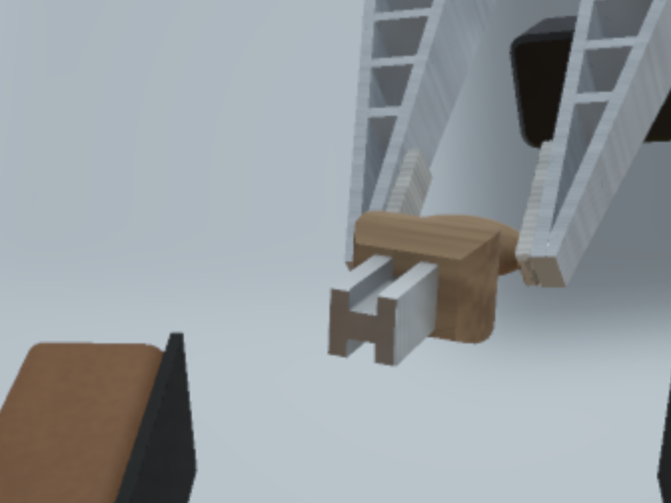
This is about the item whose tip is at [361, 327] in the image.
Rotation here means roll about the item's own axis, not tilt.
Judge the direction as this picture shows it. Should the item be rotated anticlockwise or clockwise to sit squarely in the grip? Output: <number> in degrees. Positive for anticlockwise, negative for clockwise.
11
